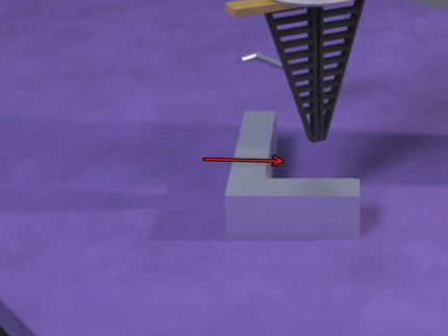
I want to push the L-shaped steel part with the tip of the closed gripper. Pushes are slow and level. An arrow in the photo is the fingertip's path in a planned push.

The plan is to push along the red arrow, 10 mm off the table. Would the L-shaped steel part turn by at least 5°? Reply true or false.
true
